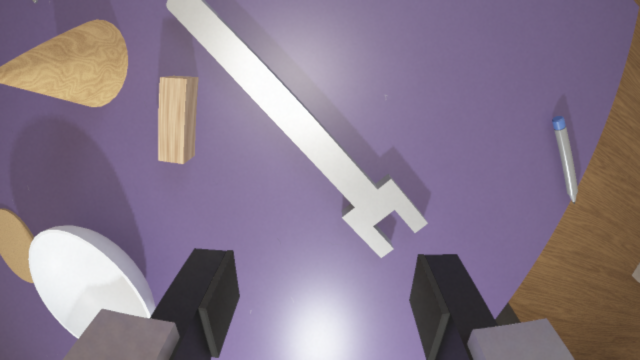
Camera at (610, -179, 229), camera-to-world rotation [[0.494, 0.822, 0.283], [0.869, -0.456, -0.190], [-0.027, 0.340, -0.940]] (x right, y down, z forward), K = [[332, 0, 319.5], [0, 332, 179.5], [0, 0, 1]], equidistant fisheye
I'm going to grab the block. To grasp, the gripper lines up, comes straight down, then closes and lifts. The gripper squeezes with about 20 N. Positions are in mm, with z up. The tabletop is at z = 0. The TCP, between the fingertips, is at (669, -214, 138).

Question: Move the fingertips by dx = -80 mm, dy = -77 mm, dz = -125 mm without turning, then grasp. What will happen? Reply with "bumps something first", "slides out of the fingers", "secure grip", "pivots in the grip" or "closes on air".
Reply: secure grip

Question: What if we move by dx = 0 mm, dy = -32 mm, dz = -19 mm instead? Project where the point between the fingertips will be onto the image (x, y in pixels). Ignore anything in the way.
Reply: (258, 279)

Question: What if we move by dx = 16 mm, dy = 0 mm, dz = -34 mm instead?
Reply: (343, 258)

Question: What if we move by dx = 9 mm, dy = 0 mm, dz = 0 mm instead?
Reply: (336, 294)
